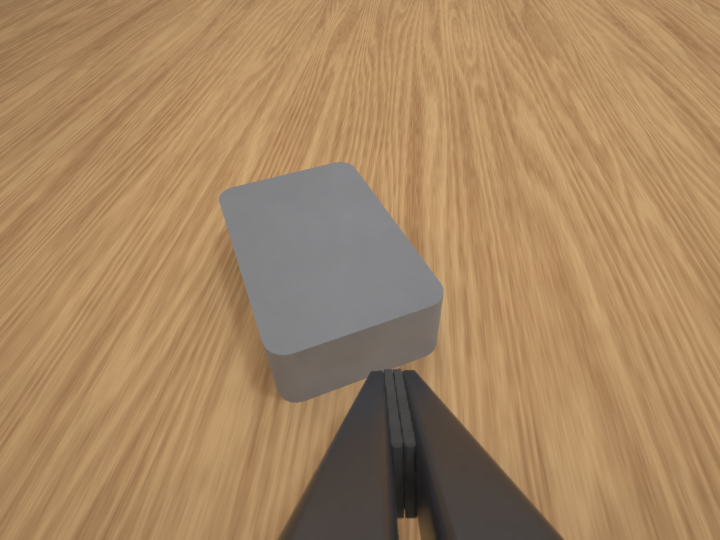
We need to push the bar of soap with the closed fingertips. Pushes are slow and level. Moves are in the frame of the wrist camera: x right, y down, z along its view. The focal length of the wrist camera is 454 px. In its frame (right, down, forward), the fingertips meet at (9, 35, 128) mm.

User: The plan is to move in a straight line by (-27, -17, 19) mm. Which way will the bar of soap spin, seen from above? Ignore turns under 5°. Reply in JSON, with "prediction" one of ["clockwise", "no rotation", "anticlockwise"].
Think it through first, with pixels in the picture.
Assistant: The push goes from (393, 395) to (306, 325).
In the picture, it goes mostly left.
The center of mass is at (321, 263). Projected to the push's height, it's at (319, 250).
The push's line passes below the center of mass.
Pushing left, below the center of mass, turns it clockwise.
Answer: {"prediction": "clockwise"}

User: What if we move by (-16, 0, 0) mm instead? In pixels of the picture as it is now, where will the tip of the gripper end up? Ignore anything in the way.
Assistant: (338, 395)

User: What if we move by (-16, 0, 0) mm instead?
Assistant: (336, 395)
